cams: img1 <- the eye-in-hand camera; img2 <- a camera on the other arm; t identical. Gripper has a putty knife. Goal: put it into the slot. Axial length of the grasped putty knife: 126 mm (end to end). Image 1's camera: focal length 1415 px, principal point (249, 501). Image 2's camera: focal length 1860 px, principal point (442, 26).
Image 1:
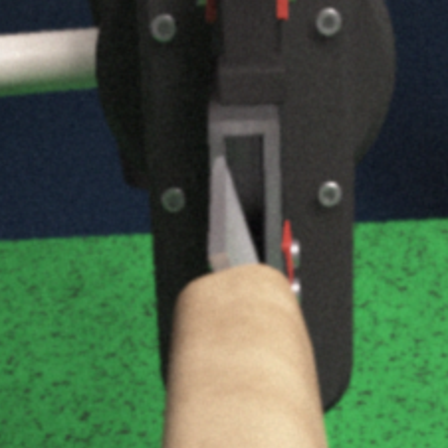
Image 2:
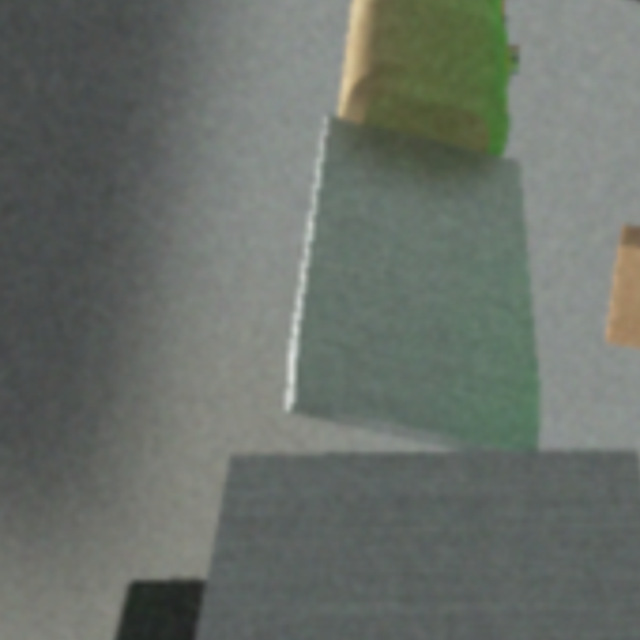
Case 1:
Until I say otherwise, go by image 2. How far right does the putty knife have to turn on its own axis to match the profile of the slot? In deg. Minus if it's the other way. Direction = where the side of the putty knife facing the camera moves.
-16
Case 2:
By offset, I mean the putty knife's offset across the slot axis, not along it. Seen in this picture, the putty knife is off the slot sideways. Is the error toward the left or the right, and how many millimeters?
Toward the left, 1.6 mm
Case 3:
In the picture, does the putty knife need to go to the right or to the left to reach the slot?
It needs to go to the right.
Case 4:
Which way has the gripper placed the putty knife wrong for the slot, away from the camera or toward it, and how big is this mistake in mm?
Toward the camera, 1.1 mm.
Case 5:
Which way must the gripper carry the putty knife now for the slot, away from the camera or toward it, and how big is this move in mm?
Away from the camera, 1.1 mm.
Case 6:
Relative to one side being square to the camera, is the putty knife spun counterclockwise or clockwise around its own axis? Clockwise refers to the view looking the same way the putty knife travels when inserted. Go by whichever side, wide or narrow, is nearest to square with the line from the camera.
counterclockwise
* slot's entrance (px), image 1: (246, 213)
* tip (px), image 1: (239, 217)
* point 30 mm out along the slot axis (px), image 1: (249, 272)
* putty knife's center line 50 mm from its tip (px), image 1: (243, 332)
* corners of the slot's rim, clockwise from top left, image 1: (225, 137), (263, 136), (267, 285), (231, 286)
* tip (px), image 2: (414, 434)
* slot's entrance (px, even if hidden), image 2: (434, 515)
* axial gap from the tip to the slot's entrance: 8.2 mm
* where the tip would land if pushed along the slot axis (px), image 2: (412, 501)
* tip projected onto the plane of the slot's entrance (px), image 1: (239, 203)
